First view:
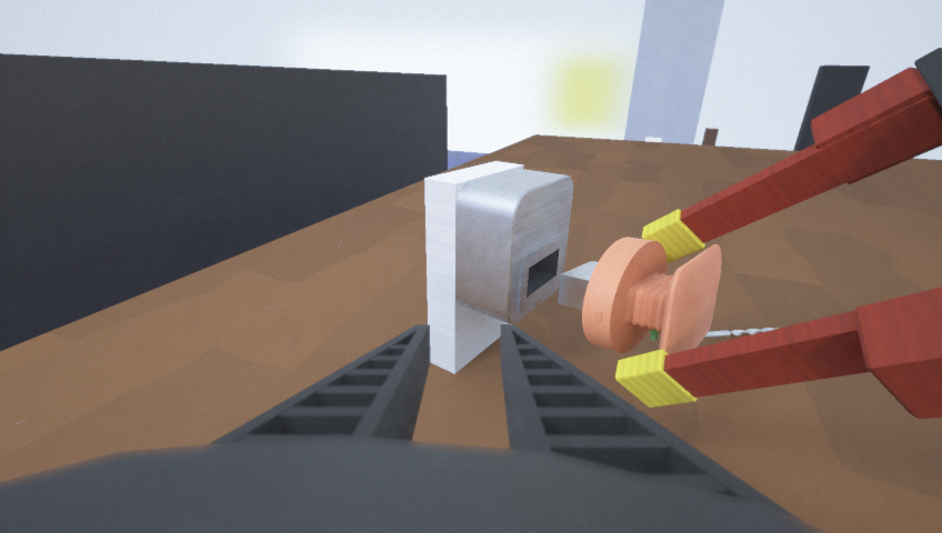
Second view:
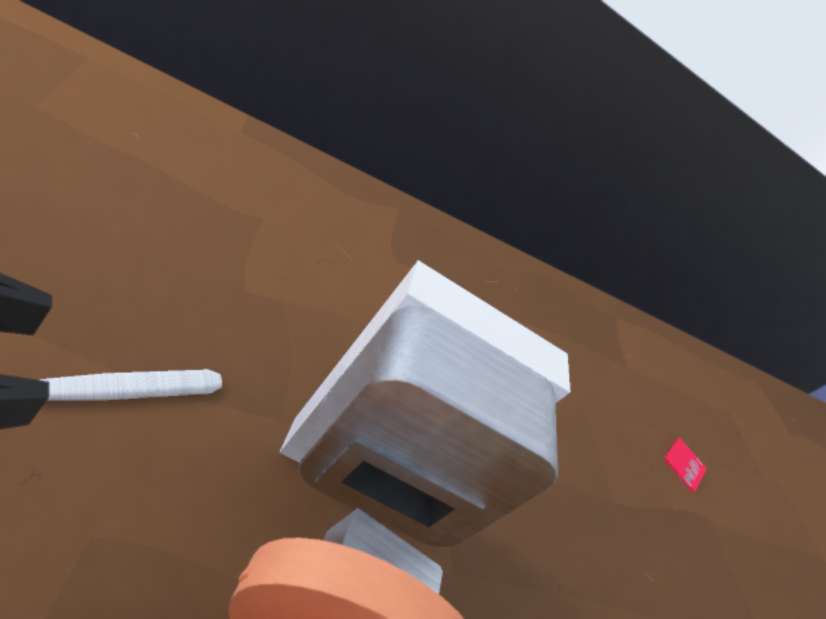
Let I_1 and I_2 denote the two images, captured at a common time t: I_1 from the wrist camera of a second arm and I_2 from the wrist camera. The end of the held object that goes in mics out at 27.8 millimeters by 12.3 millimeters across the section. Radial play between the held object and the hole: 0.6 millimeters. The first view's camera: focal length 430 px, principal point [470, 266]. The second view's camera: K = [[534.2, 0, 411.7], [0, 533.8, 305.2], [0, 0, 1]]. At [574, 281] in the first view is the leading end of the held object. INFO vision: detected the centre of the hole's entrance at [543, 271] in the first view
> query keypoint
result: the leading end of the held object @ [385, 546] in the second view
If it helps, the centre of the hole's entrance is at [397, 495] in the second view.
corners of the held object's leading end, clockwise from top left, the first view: [560, 274], [590, 261], [587, 287], [558, 302]
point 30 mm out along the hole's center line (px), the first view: [611, 290]
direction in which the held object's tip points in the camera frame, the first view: [-0.76, -0.19, 0.62]
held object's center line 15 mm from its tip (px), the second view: [369, 604]
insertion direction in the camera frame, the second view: [0.18, -0.60, 0.78]
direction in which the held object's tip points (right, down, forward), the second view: [0.20, -0.49, 0.85]
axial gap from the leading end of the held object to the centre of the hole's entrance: 15 mm
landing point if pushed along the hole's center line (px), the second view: [397, 495]
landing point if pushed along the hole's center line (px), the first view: [543, 272]

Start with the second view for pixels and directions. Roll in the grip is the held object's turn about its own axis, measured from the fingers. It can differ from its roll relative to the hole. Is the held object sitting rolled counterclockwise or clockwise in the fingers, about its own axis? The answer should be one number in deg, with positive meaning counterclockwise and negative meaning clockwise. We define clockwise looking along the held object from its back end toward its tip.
-32

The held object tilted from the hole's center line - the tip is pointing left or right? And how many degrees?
right, 2°

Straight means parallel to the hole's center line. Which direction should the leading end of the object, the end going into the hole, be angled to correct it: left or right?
left

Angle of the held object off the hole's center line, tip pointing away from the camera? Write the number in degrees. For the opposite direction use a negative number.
7

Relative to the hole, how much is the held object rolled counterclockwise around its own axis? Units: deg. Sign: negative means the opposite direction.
-6

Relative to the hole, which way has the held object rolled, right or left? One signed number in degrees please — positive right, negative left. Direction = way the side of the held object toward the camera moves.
6
